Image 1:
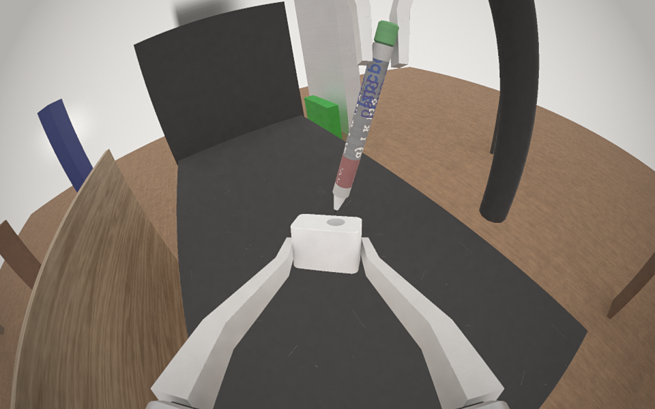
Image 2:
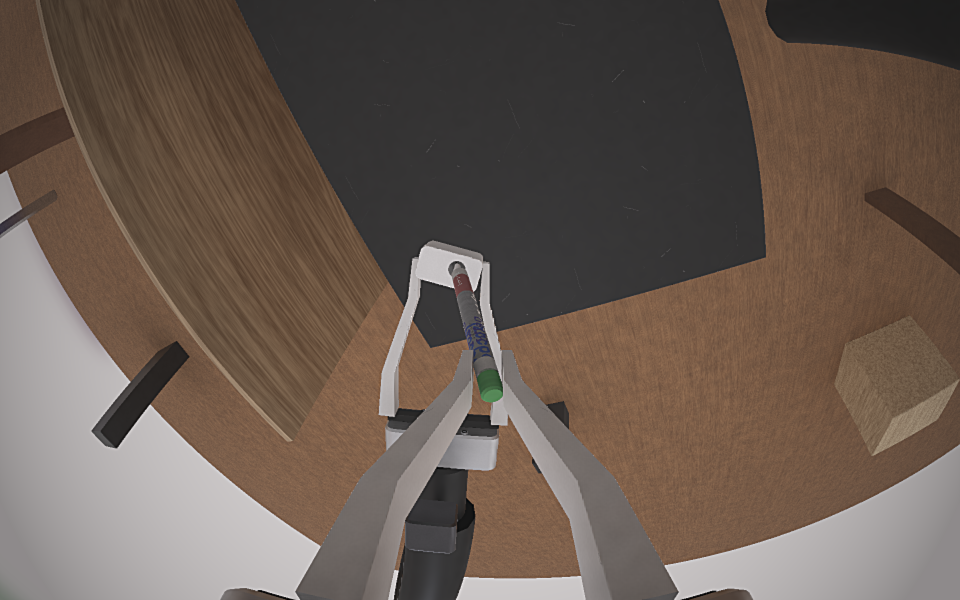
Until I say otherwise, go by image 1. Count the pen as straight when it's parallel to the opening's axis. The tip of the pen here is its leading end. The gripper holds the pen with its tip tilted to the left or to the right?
The tip is tilted to the left.

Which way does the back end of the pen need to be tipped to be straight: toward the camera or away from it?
The back end needs to be tipped away from the camera.

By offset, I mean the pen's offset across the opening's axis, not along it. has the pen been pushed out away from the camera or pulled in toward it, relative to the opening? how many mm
pushed out away from the camera, 5.1 mm
